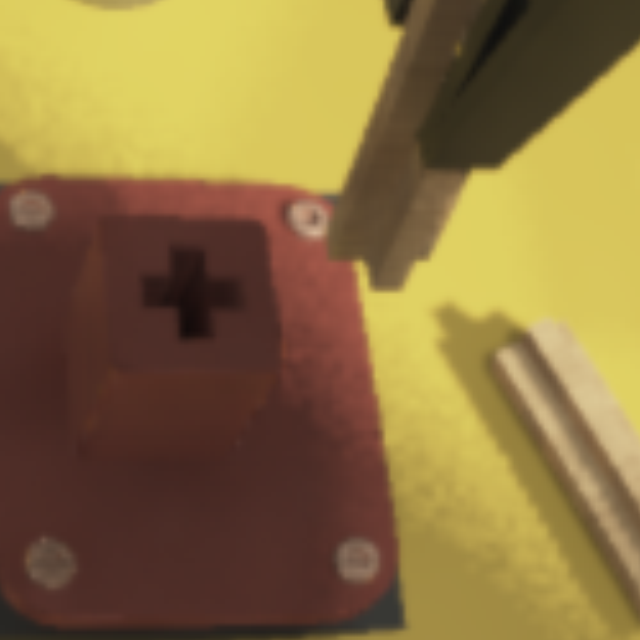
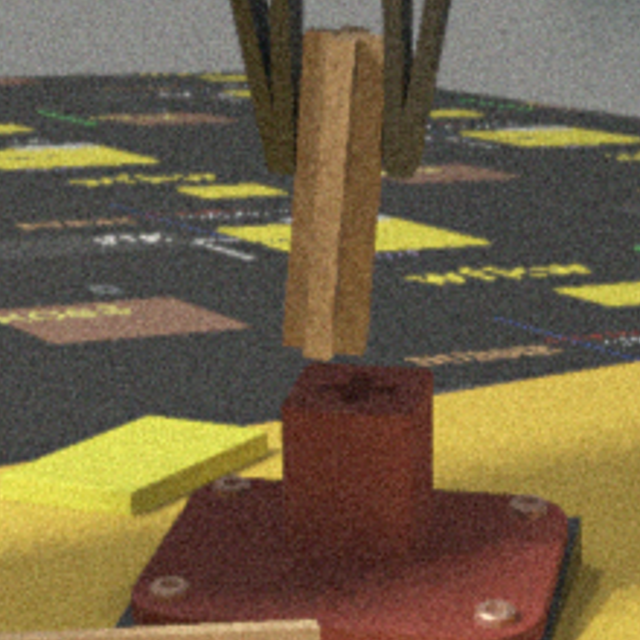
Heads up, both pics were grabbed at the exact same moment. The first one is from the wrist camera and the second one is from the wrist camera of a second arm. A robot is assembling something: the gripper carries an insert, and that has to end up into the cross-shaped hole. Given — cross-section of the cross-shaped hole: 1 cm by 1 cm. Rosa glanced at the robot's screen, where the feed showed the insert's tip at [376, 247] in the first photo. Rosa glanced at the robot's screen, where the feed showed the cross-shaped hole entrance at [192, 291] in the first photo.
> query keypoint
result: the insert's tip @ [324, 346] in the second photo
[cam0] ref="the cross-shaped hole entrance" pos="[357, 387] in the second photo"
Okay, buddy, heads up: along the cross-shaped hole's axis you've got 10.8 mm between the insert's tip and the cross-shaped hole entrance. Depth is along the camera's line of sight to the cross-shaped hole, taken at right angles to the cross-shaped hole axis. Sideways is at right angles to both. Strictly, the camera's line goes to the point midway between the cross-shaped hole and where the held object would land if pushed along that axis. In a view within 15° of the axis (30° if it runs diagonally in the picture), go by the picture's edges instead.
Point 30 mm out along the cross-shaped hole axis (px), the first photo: [279, 107]

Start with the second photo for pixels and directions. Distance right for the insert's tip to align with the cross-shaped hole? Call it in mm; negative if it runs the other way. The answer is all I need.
4.0

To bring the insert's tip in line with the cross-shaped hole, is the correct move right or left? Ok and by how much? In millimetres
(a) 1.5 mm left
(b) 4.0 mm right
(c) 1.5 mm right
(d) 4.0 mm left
b
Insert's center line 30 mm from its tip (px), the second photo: [344, 99]

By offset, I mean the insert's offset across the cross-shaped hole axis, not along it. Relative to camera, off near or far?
Near

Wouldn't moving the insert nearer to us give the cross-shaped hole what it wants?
No
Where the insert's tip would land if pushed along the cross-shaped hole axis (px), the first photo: [339, 303]
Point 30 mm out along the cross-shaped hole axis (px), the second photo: [354, 158]
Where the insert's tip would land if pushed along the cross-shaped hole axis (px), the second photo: [326, 430]
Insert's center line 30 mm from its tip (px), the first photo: [475, 18]

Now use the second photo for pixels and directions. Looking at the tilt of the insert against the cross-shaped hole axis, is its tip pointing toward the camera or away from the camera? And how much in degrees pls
Toward, 2°

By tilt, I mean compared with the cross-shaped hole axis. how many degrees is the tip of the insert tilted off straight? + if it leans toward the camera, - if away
+2°

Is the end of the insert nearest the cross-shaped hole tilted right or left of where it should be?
left

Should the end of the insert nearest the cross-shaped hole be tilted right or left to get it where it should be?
right

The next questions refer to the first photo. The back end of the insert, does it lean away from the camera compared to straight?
Yes

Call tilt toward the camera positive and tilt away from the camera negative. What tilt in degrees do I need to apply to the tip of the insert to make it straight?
-3°

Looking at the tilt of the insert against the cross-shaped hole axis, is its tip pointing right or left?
Right

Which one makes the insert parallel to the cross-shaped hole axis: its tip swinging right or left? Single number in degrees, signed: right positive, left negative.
-5
